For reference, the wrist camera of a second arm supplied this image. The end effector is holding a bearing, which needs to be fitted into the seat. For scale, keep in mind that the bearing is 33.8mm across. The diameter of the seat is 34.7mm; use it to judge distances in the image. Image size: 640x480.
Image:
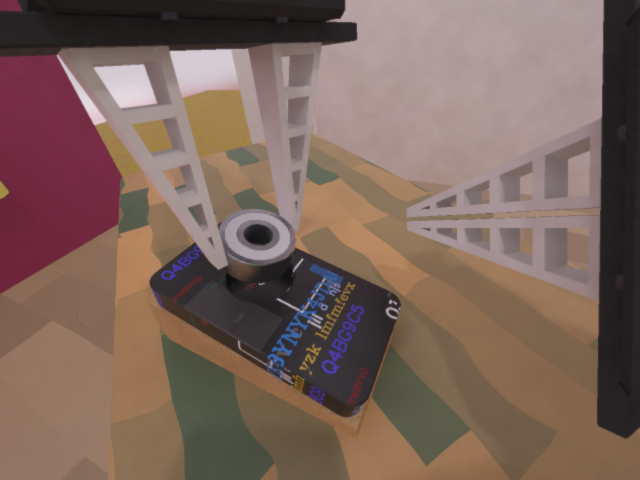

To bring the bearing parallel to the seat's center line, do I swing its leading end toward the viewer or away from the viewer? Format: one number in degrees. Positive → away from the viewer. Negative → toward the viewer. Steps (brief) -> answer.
Leading end at x=256, y=253
10 mm back along its center line: x=257, y=238
If it were straight, that would be at x=255, y=237
The difference has a component of 1.1 px toward the viewer
At about 1.55 px/mm, that's 1.1 / 1.55 = 0.7 mm
Its back end leans asin(0.7 / 10) = 4° that way, so its leading end points away from the viewer
So: -4

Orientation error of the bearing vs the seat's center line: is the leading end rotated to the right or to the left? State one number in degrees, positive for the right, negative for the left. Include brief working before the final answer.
Leading end at x=256, y=253
10 mm back along its center line: x=257, y=238
If it were straight, that would be at x=255, y=237
The difference has a component of 2.6 px to the right
At about 2.3 px/mm, that's 2.6 / 2.3 = 1.1 mm
Its back end leans asin(1.1 / 10) = 6° that way, so its leading end points to the left
So: -6
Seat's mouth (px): x=260, y=273
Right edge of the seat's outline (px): x=293, y=271
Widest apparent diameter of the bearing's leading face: 74 px
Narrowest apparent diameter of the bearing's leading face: 55 px
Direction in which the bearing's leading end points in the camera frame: [-0.24, 0.67, 0.70]
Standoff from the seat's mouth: 17.7 mm
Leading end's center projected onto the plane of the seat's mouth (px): x=257, y=276
